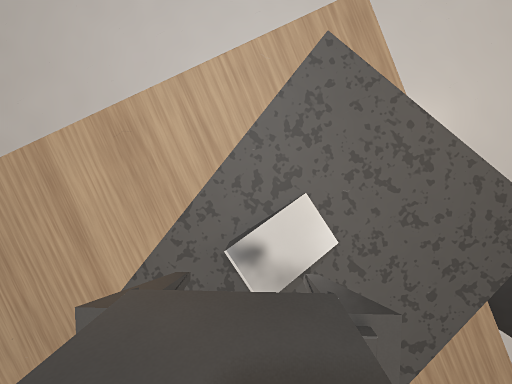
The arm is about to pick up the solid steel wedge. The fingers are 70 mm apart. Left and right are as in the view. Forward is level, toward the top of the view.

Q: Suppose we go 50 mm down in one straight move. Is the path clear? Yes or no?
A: Yes
